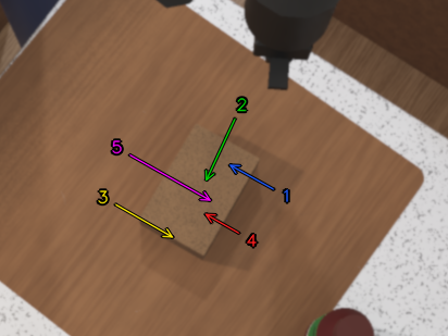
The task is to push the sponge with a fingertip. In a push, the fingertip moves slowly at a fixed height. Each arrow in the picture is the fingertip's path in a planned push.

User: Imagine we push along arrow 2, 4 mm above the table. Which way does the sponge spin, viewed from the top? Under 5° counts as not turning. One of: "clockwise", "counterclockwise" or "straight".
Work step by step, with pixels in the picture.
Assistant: The push goes from (235, 118) to (206, 179).
In the picture, it goes mostly down.
The center of mass is at (199, 191).
The push's line passes through the center of mass.
Pushing down, through the center of mass, slides it with almost no turn.
Answer: straight
